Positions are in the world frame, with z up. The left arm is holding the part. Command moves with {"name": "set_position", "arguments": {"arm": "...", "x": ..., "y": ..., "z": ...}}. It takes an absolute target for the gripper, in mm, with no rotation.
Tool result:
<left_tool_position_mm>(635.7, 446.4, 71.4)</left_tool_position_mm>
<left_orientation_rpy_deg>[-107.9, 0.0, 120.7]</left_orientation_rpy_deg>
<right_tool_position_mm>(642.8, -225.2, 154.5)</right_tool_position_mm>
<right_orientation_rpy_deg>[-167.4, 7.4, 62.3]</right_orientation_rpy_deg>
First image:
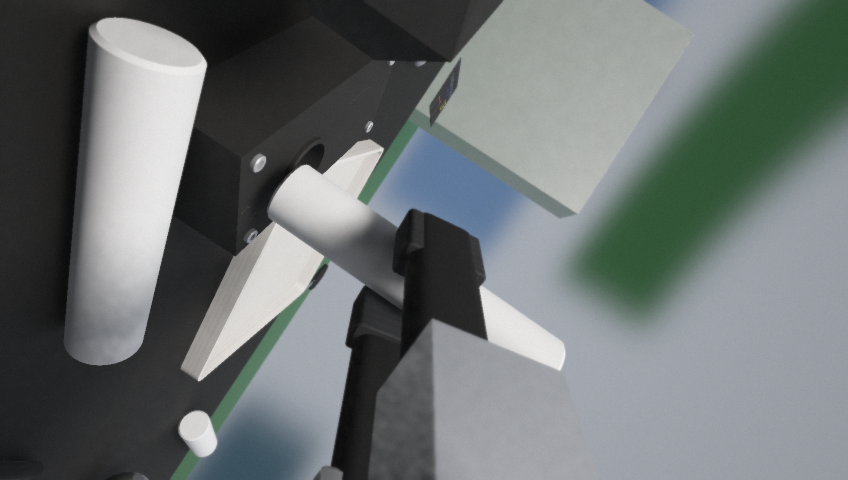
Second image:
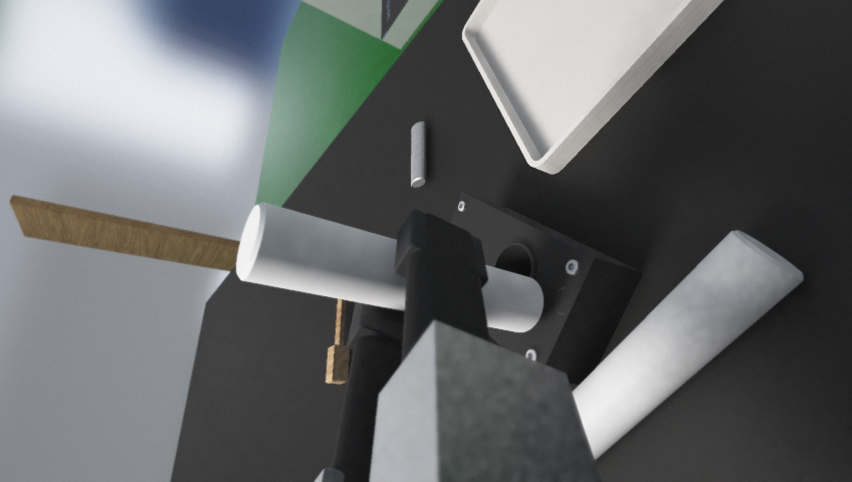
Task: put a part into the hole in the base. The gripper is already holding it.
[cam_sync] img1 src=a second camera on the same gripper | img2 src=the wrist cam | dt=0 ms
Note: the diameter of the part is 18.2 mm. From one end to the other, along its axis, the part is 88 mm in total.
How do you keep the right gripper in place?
{"name": "set_position", "arguments": {"arm": "right", "x": 642.8, "y": -225.2, "z": 154.5}}
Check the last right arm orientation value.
[-167.4, 7.4, 62.3]
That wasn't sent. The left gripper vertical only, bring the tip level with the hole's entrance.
{"name": "set_position", "arguments": {"arm": "left", "x": 635.7, "y": 446.4, "z": 68.2}}
